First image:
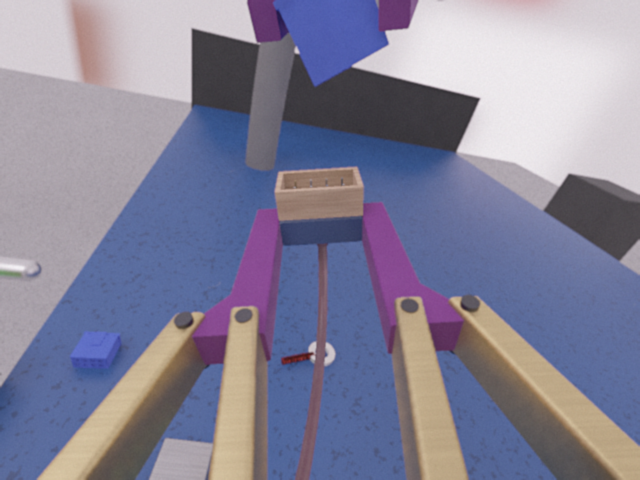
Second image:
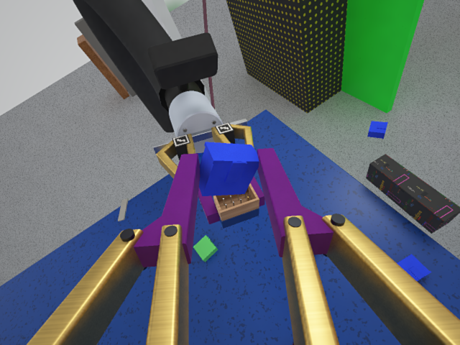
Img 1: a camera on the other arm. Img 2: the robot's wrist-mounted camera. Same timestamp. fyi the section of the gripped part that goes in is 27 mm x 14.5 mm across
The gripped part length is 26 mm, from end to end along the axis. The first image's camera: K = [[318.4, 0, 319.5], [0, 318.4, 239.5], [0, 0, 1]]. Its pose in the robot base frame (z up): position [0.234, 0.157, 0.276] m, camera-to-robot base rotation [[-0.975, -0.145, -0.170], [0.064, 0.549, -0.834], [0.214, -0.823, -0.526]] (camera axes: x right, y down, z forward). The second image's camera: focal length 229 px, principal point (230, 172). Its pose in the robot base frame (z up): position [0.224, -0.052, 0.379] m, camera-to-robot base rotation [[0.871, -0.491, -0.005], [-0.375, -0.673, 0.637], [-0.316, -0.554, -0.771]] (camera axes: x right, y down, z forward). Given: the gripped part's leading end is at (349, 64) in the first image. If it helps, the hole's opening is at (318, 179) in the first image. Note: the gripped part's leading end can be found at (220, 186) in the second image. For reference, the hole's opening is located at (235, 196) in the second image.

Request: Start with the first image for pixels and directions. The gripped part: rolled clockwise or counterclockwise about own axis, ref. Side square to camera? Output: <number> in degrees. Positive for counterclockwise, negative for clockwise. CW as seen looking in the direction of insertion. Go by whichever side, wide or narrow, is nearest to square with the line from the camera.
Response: 3
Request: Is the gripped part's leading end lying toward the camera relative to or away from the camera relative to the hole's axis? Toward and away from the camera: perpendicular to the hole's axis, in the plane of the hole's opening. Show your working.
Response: The first image: leading end at (349, 64), hole at (318, 179)
The second image: leading end at (220, 186), hole at (235, 196)
Let g be the gap along the axis, d the offset away from the first image's camera, and s the offset to the right in the first image
s ≈ 12.3 mm
In the first image it looks 38.6 mm out along the axis: 0.92 g + 0.4 d - 0.02 s = 38.6
In the second image it looks 6.9 mm out along the axis: 0.6 g - 0.78 d - 0.18 s = 6.9
Solving: g = 35.4 mm, d = 15.6 mm
Final answer: Away
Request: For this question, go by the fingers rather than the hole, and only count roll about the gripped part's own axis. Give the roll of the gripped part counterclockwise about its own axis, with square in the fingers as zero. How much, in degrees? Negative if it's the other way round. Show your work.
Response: Across its leading end, its midline runs from (314, 83) to (385, 43)
Square in the fingers, that would run from (316, 81) to (386, 45)
So it's rolled about 18° counterclockwise
Final answer: 18
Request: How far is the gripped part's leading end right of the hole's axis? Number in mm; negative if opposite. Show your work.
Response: Leading end at (349, 64), hole at (318, 179)
Gap along the axis ≈ 35.7 mm
Pushed straight in, it lands at (349, 162)
Its miss has a component of 31.3 px right
Scale that way ≈ 2.55 px/mm
Offset = 31.3 / 2.55 = 12.3 mm
Final answer: 12.3
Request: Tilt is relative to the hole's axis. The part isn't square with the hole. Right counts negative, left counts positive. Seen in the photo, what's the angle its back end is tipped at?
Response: 24°
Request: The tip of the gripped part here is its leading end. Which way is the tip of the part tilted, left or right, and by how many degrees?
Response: Right, 24 degrees
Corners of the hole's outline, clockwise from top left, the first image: (283, 173), (353, 169), (357, 185), (280, 190)
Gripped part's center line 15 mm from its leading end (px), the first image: (330, 17)
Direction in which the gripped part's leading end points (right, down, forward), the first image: [0.45, 0.73, 0.51]
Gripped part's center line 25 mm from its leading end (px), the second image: (233, 153)
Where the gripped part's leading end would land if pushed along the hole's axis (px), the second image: (225, 218)
